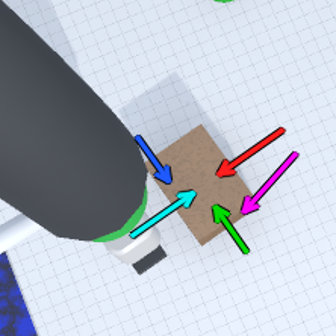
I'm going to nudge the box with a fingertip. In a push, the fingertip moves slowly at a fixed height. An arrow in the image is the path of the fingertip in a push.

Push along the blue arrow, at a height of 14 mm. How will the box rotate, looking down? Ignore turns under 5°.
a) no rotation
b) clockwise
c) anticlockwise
c

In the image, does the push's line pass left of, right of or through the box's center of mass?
Left of it

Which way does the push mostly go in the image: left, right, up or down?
down

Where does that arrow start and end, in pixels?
From [137, 137] to [168, 180]
